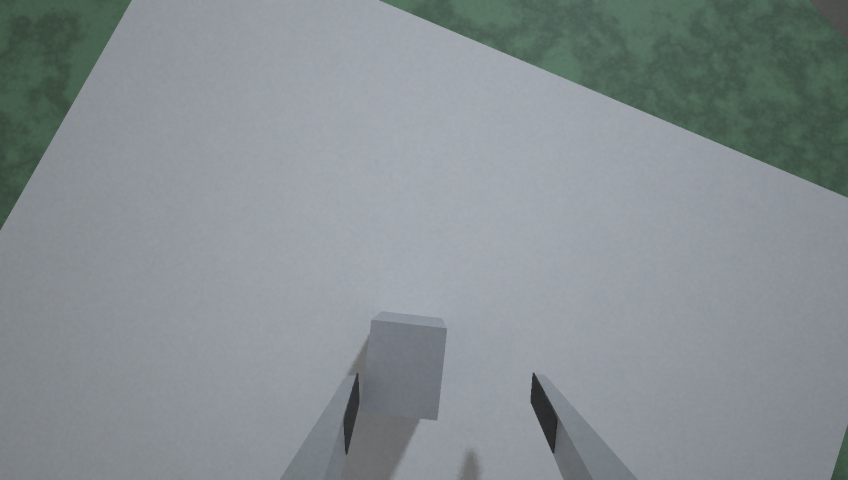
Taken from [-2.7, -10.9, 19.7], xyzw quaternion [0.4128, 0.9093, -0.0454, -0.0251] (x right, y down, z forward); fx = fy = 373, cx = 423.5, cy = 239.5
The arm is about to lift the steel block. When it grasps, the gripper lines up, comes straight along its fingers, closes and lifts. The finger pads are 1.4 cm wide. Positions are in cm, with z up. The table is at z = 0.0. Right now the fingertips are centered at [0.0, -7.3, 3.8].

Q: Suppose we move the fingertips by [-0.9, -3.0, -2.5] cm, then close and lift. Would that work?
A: Yes.

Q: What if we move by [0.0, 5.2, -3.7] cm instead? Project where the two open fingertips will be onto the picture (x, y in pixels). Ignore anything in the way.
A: [447, 436] and [588, 435]

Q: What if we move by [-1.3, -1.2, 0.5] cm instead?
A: [356, 345] and [532, 344]

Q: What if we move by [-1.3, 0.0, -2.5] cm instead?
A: [386, 350] and [533, 350]
